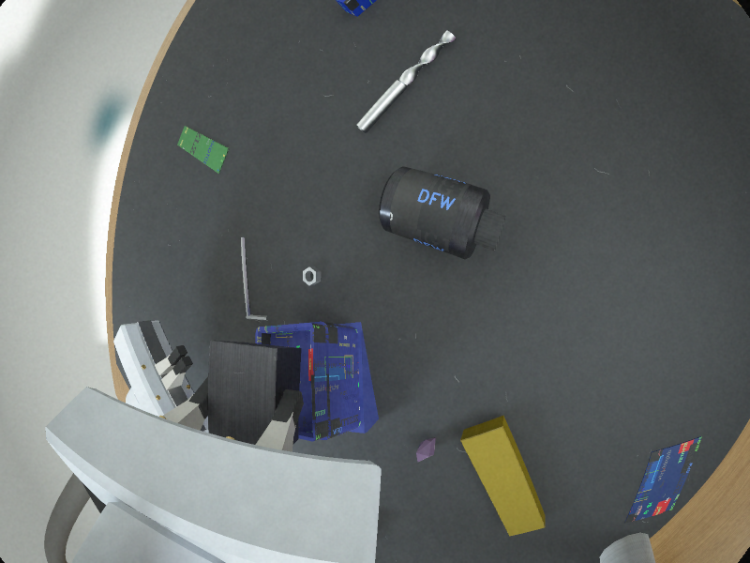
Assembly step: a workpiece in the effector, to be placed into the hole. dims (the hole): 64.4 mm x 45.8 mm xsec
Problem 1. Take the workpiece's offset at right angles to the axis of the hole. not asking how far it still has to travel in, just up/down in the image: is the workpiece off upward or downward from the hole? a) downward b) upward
a
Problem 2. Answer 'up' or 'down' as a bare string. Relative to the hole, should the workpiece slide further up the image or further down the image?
up
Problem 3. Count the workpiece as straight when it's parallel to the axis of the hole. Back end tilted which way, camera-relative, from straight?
Toward the camera.
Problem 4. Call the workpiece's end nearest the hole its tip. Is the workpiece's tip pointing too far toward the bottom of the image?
No
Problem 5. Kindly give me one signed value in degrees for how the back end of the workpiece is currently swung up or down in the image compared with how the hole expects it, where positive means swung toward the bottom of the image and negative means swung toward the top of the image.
+6°
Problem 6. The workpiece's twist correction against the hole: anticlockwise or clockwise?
The twist correction is anticlockwise.
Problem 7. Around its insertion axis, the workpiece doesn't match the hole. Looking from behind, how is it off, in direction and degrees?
Clockwise by 5°
